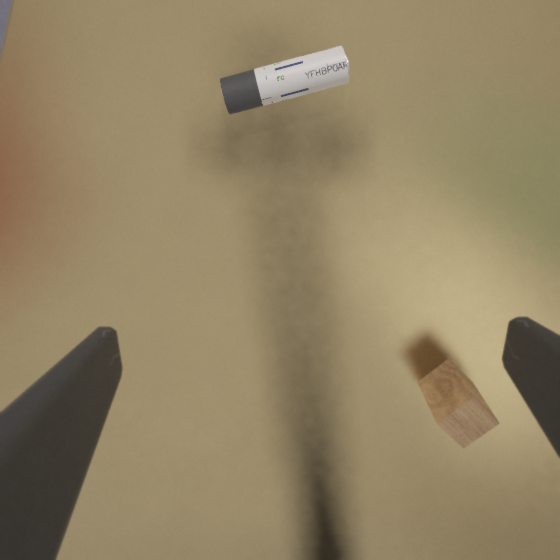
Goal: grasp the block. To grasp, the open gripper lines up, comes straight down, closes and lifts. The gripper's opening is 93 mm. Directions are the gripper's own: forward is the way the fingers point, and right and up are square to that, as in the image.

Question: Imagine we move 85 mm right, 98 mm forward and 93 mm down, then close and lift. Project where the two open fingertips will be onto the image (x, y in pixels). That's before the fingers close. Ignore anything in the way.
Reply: (371, 403) and (556, 398)

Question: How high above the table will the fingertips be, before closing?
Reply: 21 mm

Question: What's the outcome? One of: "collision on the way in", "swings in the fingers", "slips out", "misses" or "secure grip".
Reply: secure grip
